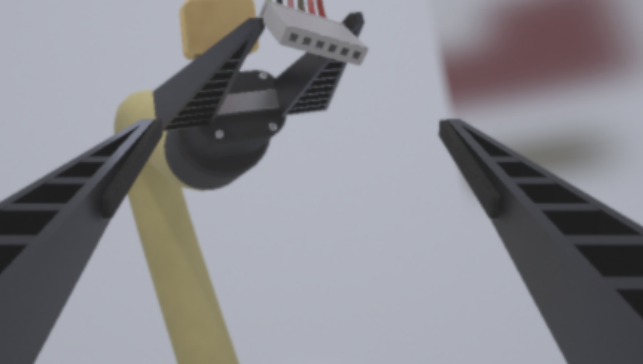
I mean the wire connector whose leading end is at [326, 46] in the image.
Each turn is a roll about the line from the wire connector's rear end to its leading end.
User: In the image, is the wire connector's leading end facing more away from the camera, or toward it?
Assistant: Toward
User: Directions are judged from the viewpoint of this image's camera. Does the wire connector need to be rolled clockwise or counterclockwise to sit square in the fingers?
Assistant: Counterclockwise
